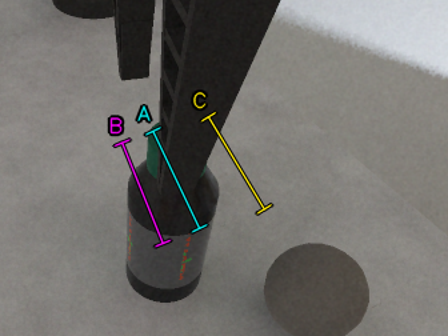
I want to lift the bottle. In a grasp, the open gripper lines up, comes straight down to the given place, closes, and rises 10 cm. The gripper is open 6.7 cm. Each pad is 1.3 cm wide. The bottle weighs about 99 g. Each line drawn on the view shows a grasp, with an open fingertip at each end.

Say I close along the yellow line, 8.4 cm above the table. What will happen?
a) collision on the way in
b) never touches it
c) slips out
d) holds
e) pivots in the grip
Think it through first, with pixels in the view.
Open fingertips: (208, 116) and (264, 209)
Way in: clear.
Between the pads: nothing. They close 0.8 cm to the side of it.
Answer: b
